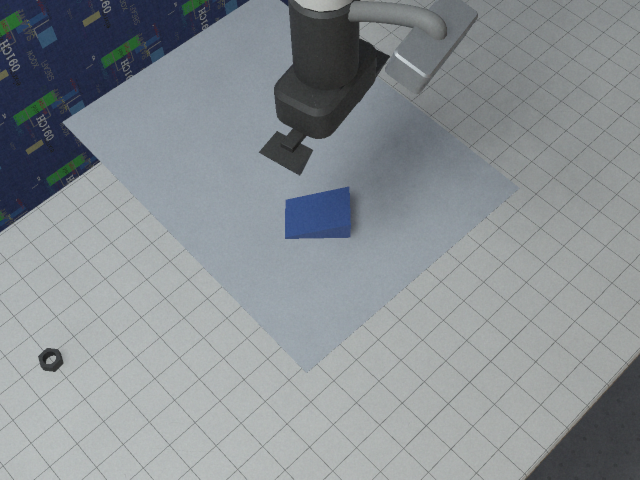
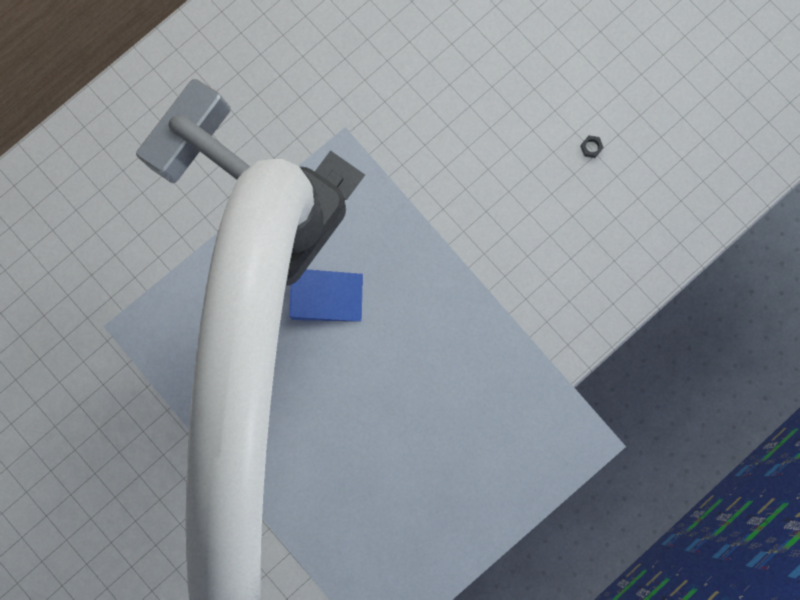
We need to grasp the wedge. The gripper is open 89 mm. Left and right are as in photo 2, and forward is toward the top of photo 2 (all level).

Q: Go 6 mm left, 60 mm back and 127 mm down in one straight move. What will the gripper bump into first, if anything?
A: Nothing
